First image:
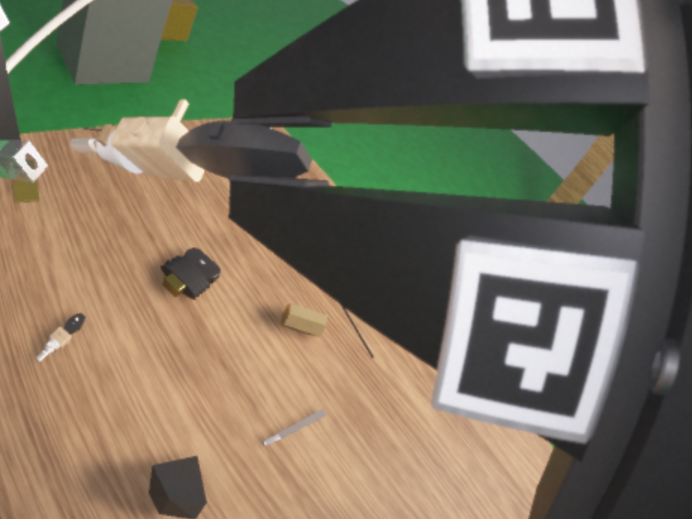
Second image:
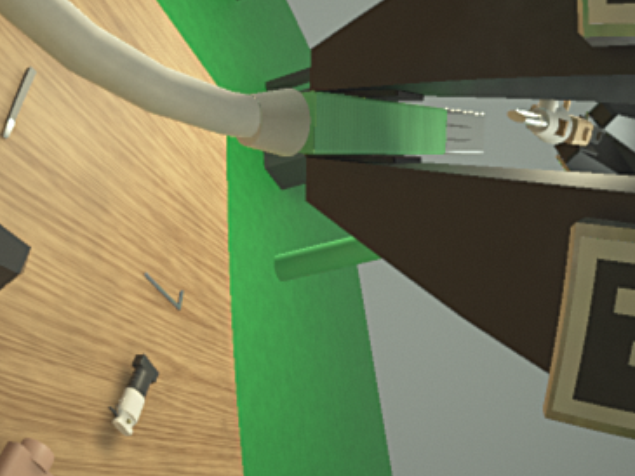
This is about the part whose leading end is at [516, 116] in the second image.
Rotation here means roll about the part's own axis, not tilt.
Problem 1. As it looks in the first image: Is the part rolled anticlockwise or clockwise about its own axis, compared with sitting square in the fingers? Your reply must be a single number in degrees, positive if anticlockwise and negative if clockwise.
-31
